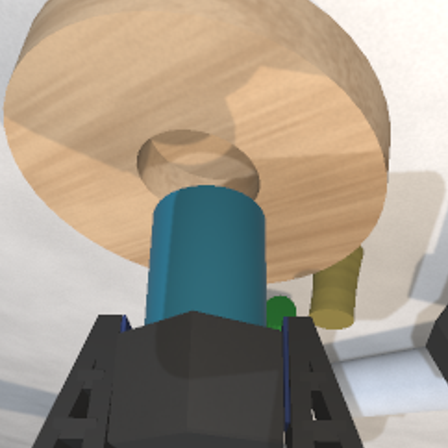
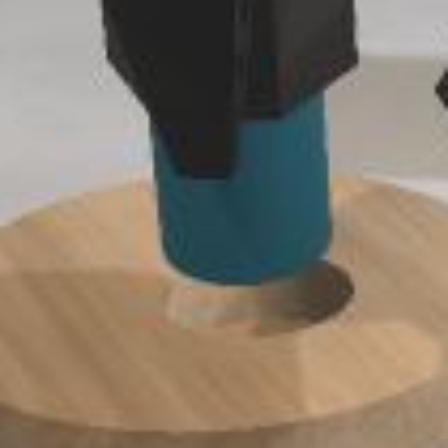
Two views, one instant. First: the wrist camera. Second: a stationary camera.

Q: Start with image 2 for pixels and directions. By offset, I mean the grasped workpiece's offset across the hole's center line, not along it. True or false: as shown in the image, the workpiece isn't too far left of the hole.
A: False
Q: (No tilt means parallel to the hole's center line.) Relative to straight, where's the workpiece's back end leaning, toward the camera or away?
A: It's leaning toward the camera.
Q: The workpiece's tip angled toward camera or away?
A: away
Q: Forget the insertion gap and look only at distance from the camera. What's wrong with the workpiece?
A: Too close to the camera.
